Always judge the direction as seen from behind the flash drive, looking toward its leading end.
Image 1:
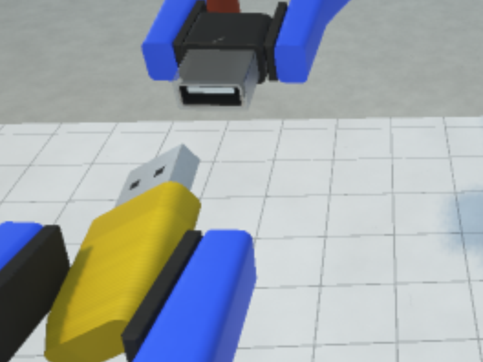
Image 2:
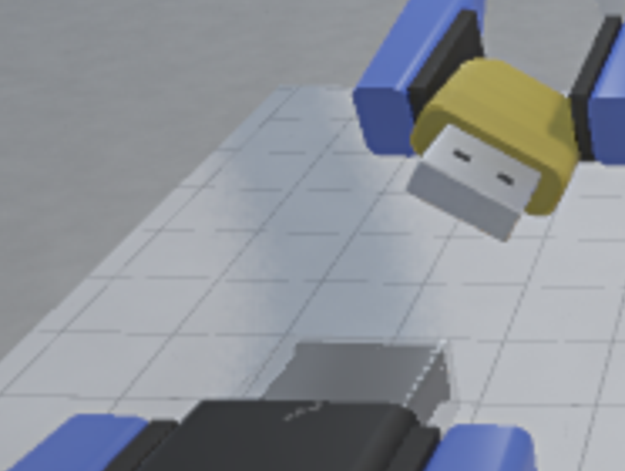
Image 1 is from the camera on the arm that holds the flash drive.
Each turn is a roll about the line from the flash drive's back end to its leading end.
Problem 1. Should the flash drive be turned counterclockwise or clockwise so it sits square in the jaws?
clockwise
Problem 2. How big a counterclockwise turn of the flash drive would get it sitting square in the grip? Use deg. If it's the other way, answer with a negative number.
-31
